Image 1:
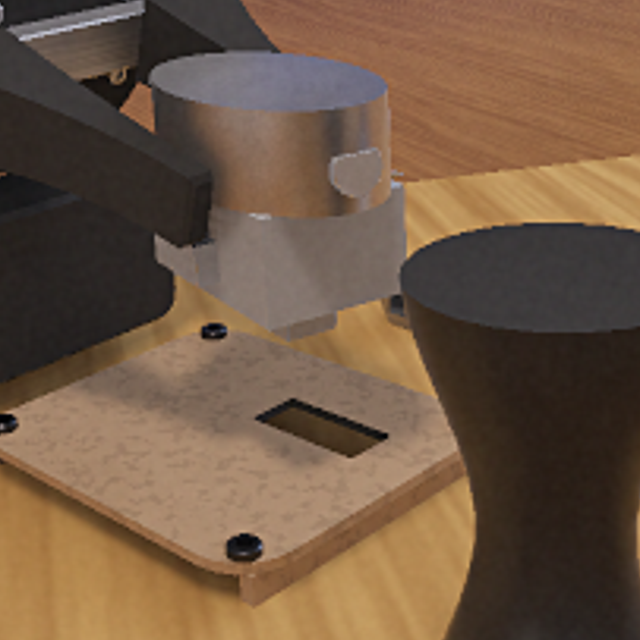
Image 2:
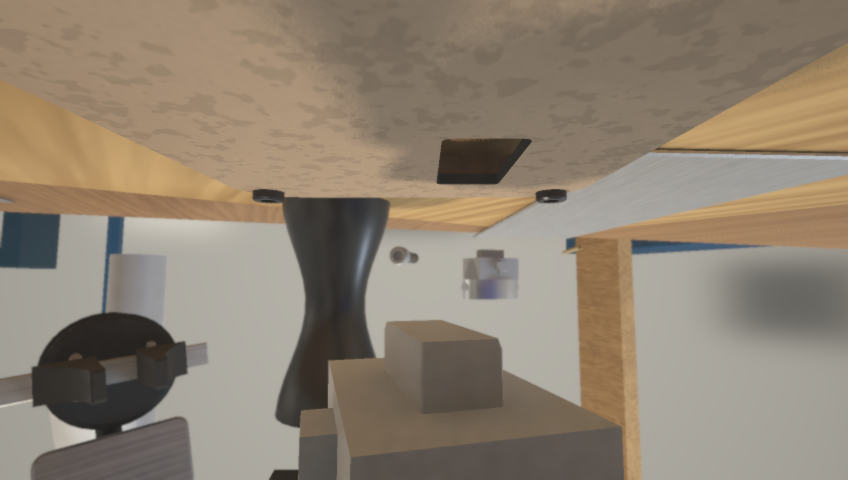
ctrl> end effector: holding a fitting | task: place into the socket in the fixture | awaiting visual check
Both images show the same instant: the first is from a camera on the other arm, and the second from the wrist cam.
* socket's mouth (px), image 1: (320, 426)
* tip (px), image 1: (278, 315)
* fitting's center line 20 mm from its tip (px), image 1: (271, 213)
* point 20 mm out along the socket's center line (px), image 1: (314, 331)
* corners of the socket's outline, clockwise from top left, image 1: (251, 418), (292, 397), (392, 435), (351, 459)
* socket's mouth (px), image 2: (475, 166)
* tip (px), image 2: (433, 328)
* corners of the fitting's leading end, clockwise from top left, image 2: (386, 321), (441, 319), (499, 338), (422, 342)
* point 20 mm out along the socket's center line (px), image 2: (476, 293)
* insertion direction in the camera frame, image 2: [0.00, -1.00, 0.09]
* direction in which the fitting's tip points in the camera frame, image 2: [0.00, -1.00, 0.09]
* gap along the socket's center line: 25 mm
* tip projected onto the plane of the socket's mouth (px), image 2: (433, 161)
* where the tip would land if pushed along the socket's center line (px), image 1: (286, 435)
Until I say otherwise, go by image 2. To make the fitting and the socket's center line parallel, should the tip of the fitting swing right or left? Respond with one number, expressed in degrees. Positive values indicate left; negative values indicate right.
0.0
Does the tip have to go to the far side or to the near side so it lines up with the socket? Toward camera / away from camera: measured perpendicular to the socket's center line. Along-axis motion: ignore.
far side
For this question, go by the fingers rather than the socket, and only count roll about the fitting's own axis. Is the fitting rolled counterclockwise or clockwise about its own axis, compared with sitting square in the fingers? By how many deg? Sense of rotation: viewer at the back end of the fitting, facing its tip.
clockwise, 15.3°
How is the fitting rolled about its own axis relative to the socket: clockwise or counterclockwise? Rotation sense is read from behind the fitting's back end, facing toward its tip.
clockwise
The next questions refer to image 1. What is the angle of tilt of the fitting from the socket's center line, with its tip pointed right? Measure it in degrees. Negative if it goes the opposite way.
0.0
